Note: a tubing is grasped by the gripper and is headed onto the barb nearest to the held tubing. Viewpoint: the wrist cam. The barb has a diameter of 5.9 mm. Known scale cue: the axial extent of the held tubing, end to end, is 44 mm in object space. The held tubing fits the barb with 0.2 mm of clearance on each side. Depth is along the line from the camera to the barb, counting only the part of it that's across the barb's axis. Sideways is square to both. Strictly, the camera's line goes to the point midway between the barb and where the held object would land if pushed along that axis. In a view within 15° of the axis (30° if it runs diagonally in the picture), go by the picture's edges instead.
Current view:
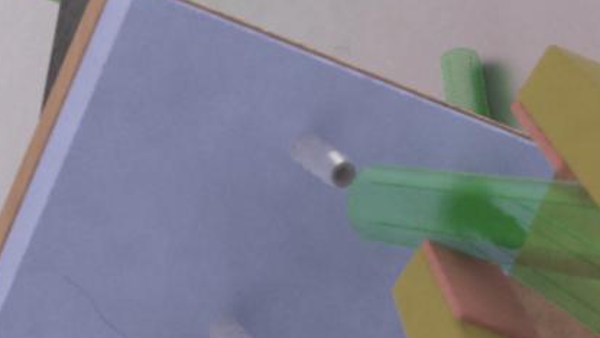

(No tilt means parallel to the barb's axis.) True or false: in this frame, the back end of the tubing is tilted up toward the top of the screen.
True
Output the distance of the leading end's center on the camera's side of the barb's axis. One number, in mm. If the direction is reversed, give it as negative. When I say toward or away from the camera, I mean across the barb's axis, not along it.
3.4
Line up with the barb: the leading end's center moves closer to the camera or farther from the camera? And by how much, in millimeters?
farther, 3.4 mm
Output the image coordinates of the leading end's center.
(373, 202)
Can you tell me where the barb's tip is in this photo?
(343, 174)
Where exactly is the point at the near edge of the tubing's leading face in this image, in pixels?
(349, 184)
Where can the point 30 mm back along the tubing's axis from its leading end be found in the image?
(542, 224)
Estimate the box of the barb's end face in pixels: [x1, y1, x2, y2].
[331, 161, 355, 187]
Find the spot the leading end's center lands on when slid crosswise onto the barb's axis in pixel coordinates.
(392, 209)
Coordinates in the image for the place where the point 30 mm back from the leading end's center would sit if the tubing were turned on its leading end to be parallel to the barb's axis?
(490, 286)
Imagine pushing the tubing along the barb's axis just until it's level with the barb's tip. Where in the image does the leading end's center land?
(326, 168)
